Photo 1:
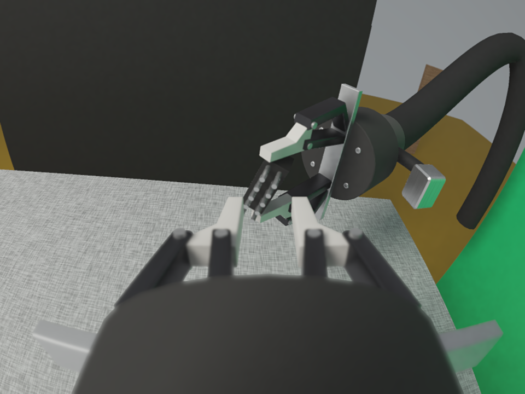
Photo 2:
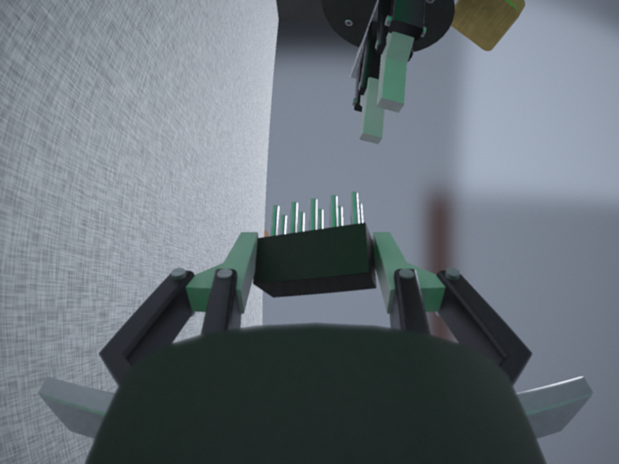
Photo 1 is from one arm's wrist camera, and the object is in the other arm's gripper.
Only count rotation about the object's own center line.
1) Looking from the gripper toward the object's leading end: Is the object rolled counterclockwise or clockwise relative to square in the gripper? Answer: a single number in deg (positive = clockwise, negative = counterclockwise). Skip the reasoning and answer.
-18
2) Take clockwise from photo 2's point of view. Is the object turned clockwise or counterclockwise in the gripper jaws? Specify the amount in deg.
Counterclockwise, 18°
